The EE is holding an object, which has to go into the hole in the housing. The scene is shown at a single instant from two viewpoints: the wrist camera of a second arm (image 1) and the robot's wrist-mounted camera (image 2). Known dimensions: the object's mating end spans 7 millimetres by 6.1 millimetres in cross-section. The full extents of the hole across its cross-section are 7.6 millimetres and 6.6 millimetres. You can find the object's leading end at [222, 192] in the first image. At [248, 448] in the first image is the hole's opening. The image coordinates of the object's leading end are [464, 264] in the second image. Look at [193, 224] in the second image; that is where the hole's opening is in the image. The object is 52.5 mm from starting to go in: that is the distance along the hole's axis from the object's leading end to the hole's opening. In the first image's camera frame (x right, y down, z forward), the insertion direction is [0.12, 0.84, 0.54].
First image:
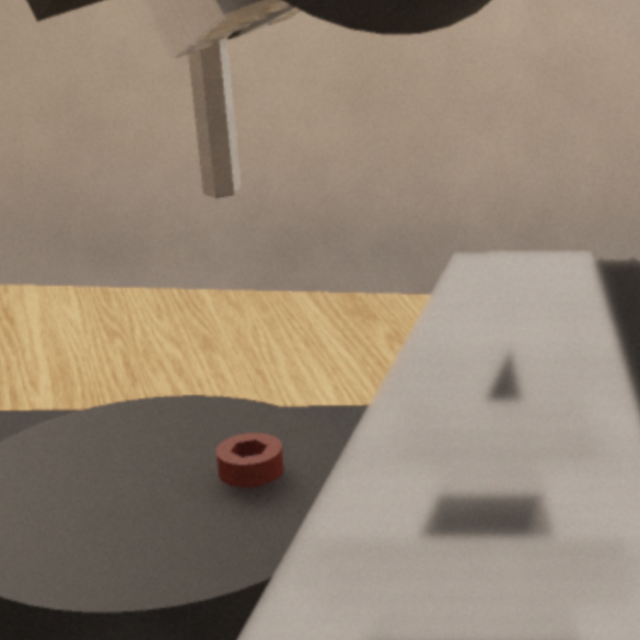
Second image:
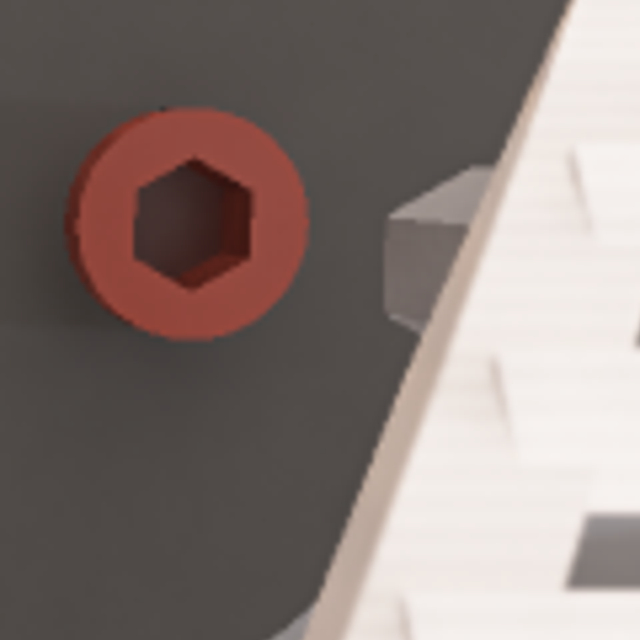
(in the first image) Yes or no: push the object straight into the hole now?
Yes. It's lined up and straight, so guide it straight in.
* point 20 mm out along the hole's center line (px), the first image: [239, 355]
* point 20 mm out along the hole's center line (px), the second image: [270, 237]
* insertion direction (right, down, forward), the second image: [0.00, -0.11, 0.99]
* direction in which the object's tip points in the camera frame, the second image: [0.00, -0.11, 0.99]
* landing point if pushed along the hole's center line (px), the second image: [194, 221]
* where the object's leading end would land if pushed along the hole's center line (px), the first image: [248, 448]

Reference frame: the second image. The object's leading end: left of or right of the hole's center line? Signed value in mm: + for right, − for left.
0.1
